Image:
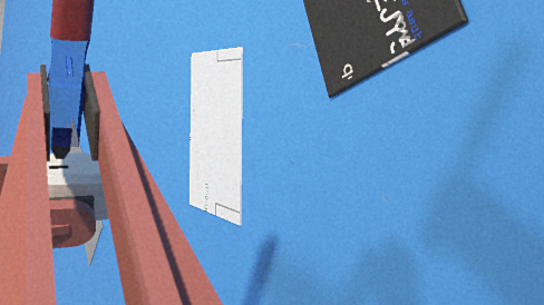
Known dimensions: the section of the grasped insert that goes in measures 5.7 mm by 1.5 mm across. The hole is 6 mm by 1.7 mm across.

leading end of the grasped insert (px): (59, 158)
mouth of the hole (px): (58, 167)
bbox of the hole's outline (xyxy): [48, 165, 68, 169]
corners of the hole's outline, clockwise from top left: (48, 165), (68, 165), (68, 168), (48, 169)
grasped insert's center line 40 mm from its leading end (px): (70, 30)
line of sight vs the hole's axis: 52.6°
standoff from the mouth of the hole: 5 mm
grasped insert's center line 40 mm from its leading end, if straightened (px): (60, 34)
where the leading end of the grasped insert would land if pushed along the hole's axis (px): (59, 172)

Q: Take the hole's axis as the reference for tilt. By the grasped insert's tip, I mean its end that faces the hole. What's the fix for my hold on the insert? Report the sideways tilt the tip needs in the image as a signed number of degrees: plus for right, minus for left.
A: 3.8°

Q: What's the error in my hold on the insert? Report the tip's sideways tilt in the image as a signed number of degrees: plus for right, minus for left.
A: -3.8°

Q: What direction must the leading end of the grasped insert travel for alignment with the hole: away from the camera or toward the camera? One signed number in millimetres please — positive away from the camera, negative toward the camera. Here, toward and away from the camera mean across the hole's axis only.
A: 3

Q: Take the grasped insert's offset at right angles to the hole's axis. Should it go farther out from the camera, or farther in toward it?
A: Farther out from the camera, 3 mm.

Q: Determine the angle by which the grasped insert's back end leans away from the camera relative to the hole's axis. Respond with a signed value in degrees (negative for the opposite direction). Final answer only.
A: 4.3

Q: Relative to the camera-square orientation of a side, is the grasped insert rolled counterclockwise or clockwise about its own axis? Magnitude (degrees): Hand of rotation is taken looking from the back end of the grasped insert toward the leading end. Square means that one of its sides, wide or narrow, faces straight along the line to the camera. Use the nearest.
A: counterclockwise, 4.5°

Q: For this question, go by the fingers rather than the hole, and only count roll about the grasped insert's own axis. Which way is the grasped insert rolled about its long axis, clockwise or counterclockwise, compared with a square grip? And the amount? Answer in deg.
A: clockwise, 1.4°
